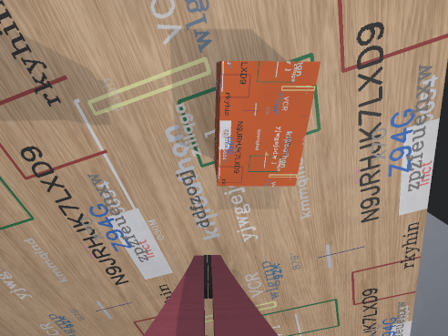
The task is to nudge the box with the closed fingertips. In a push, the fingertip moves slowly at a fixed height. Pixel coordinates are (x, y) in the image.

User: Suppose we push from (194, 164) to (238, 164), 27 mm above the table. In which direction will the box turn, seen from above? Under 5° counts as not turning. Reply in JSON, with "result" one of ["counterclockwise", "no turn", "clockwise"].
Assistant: {"result": "counterclockwise"}
